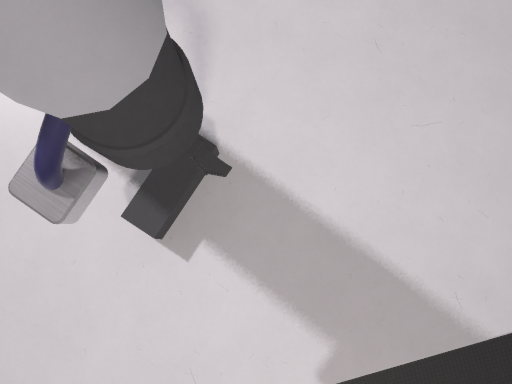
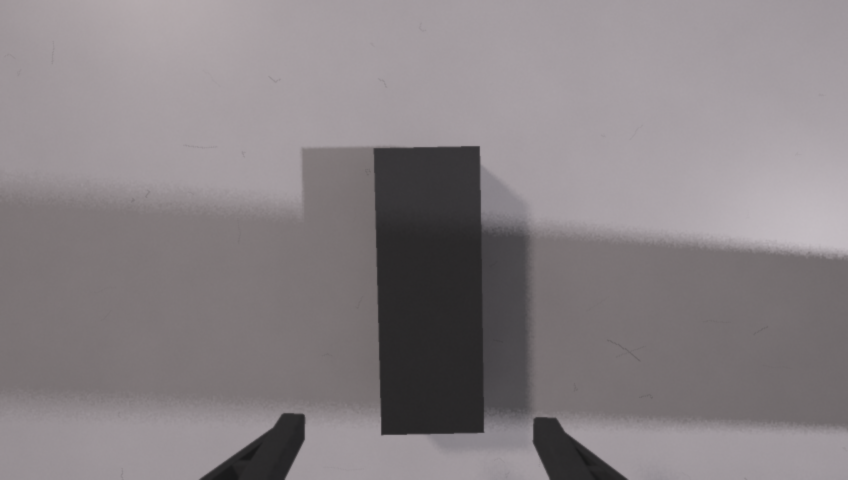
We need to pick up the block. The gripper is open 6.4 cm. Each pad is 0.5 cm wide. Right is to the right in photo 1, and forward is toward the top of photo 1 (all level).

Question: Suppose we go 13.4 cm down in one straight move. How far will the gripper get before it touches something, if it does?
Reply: About 12.1 cm
